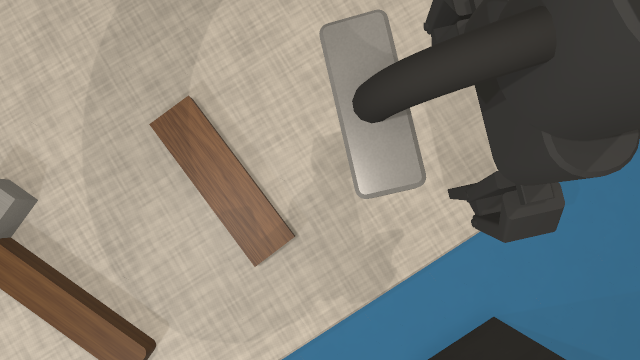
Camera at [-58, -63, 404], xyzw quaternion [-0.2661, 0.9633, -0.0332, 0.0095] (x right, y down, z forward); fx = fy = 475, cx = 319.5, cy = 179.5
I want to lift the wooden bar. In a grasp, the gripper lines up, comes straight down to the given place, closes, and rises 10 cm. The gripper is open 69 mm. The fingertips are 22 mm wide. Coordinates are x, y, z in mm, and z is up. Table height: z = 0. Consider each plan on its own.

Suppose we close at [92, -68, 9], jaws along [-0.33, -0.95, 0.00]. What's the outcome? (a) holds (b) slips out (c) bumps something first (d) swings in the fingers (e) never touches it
a

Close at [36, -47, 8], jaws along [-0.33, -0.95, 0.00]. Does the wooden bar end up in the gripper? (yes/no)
yes

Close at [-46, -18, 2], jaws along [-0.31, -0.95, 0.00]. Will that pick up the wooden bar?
Yes.

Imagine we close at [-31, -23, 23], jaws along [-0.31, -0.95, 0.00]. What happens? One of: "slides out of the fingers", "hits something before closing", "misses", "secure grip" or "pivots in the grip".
misses

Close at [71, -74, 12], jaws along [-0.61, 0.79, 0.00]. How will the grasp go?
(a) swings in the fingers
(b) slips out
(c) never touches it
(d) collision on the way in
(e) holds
d
